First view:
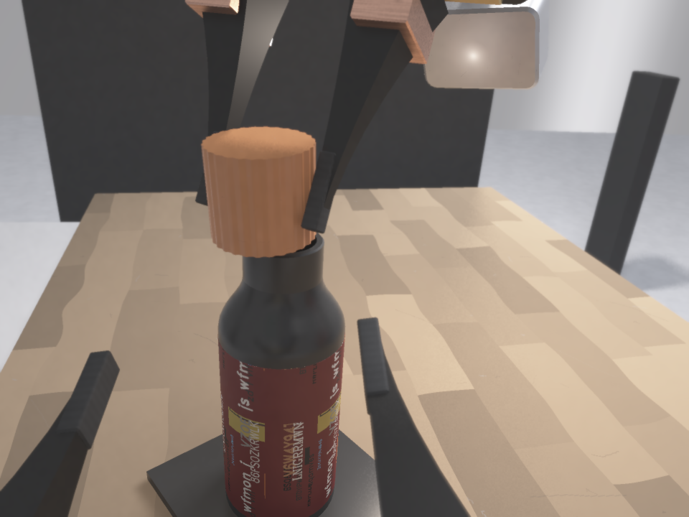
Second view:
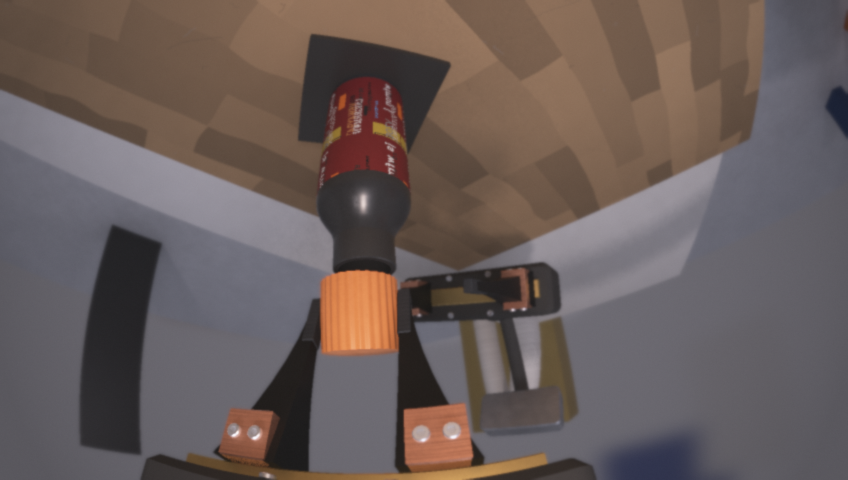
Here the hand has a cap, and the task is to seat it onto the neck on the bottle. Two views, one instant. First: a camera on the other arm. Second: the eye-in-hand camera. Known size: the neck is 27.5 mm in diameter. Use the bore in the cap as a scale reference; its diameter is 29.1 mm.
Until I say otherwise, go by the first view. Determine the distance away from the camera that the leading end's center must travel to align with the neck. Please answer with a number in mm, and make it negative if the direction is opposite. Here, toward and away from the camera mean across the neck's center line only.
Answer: 3
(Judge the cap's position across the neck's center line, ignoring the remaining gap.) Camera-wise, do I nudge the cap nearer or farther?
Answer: farther
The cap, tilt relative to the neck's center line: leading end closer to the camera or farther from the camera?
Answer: Farther
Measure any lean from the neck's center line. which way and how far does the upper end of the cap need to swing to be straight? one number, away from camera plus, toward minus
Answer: +3°
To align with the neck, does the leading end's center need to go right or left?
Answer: Right
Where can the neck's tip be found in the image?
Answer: (283, 239)
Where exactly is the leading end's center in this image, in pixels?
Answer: (264, 233)
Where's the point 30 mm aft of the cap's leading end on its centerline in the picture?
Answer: (259, 143)
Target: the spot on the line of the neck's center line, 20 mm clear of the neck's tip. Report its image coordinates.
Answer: (284, 181)
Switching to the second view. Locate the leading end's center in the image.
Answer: (358, 283)
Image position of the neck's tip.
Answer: (364, 270)
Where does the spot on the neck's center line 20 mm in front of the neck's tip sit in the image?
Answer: (366, 316)
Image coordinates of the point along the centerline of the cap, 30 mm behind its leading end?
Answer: (361, 351)
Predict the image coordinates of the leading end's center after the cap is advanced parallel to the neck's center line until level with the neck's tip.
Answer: (358, 276)
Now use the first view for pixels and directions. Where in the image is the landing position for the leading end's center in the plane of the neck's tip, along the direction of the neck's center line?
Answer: (264, 242)
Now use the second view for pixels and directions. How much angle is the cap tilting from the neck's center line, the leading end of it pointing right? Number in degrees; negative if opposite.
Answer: 0
